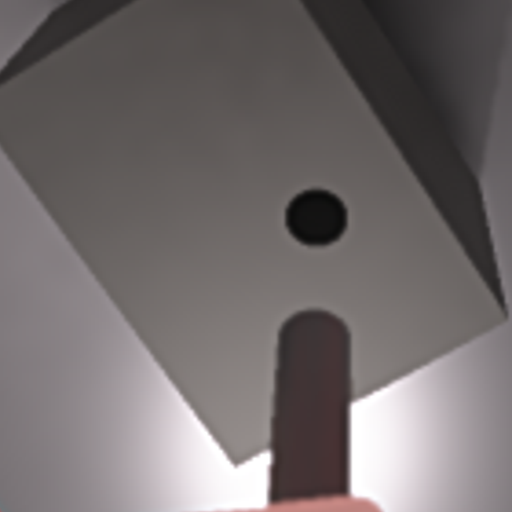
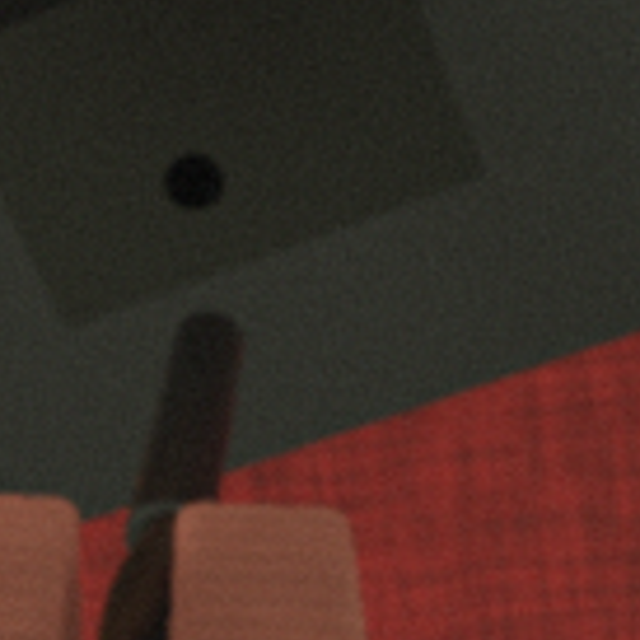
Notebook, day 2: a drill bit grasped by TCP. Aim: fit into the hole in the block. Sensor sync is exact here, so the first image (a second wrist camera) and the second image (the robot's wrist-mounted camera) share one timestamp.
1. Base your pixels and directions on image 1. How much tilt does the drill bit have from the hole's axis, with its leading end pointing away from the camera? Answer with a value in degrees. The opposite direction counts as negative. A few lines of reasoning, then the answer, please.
If it were straight, the drill bit would be seen about 27° from end-on
It's seen about 33° from end-on
Its rear end leans 33 - 27 = 6° further from the camera, so its leading end points nearer to the camera
Final answer: -6
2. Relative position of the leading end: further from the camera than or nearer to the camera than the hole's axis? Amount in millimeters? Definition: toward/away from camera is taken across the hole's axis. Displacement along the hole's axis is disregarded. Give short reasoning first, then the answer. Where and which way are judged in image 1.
Image 1: leading end at (314, 336), hole at (316, 218)
Image 2: leading end at (210, 339), hole at (194, 182)
Let g be the gap along the axis, d the offset away from image 1's camera, and s the offset to the right in image 1
s ≈ 0.7 mm
In image 1 it looks 9.5 mm out along the axis: 0.38 g + 0.93 d - 0.01 s = 9.5
In image 2 it looks 13.1 mm out along the axis: 0.4 g - 0.18 d + 0.9 s = 13.1
Solving: g = 30.2 mm, d = -2.1 mm
Final answer: 2.1 mm nearer
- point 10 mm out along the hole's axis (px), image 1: (312, 258)
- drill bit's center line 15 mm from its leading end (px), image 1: (310, 452)
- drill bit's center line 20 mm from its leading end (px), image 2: (179, 481)
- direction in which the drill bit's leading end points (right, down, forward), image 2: [0.15, -0.28, 0.95]
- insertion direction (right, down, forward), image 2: [0.05, -0.28, 0.96]
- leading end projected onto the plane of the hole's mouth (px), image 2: (212, 193)
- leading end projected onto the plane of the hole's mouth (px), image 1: (325, 199)
